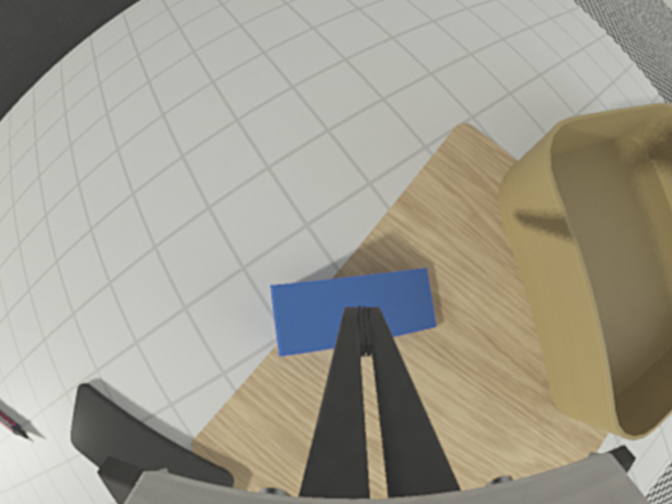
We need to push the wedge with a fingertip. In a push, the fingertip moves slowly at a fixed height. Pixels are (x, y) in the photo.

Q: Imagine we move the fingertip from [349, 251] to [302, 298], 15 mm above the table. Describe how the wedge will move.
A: It slides, and turns counterclockwise by about 20° (seen from above).
